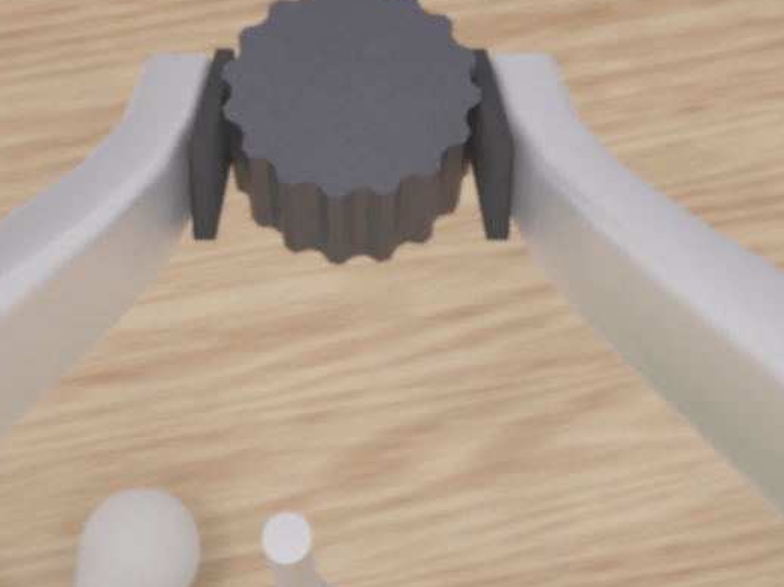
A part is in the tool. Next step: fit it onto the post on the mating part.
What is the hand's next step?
Tilt the part's tail end 3 degrees towards the camera, pivoting on its leading end. Shift the part 11 mm left and 33 mm towards the camera. Then guide it straight on.
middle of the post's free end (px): (287, 537)
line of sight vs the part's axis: 30 degrees
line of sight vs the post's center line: 10 degrees
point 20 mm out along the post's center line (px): (277, 501)
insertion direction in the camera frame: [0.00, 0.51, 0.86]
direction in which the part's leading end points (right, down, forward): [0.00, 0.56, 0.83]

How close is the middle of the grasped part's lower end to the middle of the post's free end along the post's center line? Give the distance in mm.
Hard to tell when looking along the axis: roughly 24 to 40 mm. A side view would help.
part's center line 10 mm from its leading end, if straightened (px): (350, 112)
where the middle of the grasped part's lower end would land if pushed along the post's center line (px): (352, 261)
